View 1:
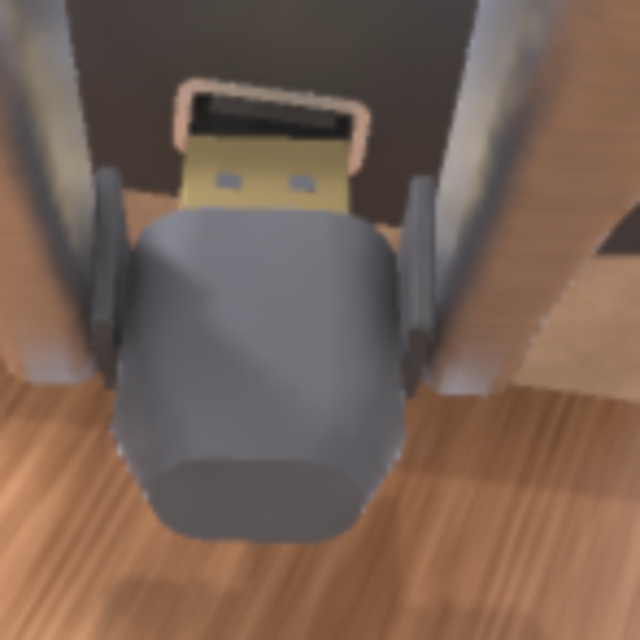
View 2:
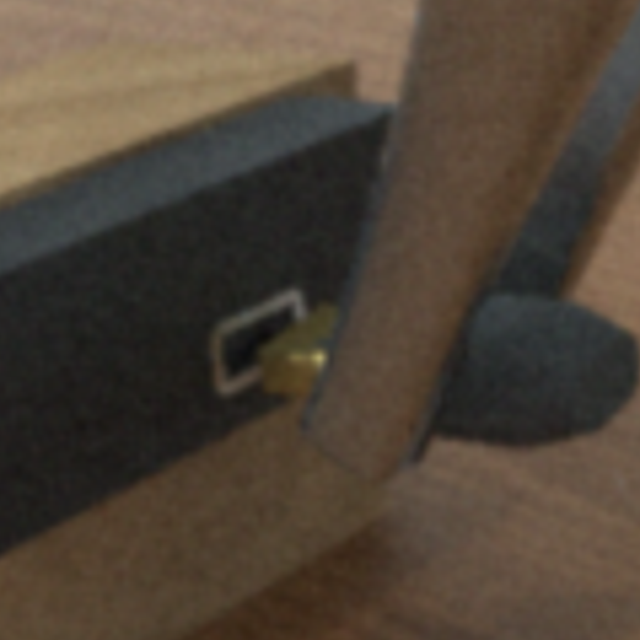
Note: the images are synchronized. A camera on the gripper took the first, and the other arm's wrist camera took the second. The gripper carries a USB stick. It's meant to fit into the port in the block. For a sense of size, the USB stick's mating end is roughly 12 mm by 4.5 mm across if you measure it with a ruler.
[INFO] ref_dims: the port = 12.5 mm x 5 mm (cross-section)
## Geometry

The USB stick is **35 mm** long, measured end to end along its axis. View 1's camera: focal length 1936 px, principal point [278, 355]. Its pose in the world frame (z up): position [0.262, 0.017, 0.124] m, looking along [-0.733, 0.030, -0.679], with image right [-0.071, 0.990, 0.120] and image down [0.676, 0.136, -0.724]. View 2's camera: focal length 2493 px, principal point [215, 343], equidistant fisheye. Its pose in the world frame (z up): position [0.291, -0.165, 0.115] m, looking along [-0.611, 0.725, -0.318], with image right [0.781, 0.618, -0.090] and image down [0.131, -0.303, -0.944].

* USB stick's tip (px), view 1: [266, 161]
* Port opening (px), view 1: [270, 128]
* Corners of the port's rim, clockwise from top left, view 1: [191, 89], [357, 113], [347, 166], [186, 143]
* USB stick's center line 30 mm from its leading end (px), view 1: [258, 443]
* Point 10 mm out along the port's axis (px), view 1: [260, 210]
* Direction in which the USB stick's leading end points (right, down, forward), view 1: [0.01, -0.66, 0.75]
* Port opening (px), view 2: [259, 341]
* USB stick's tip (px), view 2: [292, 347]
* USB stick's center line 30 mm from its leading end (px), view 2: [561, 376]
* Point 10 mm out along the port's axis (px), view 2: [341, 355]
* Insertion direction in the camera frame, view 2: [-0.78, -0.13, 0.61]
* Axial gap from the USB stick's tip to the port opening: 4 mm
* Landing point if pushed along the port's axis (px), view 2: [259, 342]
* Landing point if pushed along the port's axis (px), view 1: [270, 128]
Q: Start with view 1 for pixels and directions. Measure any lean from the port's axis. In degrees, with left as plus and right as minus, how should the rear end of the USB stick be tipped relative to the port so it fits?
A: +3°
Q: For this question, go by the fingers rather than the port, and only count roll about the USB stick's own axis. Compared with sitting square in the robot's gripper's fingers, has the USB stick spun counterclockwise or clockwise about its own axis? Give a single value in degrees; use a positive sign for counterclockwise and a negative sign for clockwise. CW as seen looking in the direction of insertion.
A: 0
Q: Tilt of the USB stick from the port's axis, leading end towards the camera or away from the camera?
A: Away
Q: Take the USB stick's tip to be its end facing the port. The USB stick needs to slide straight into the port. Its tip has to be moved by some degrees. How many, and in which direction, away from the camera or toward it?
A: 2 degrees, toward the camera.
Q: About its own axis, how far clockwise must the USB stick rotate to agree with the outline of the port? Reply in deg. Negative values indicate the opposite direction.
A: 5
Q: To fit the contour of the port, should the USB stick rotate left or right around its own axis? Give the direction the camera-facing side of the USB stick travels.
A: Right
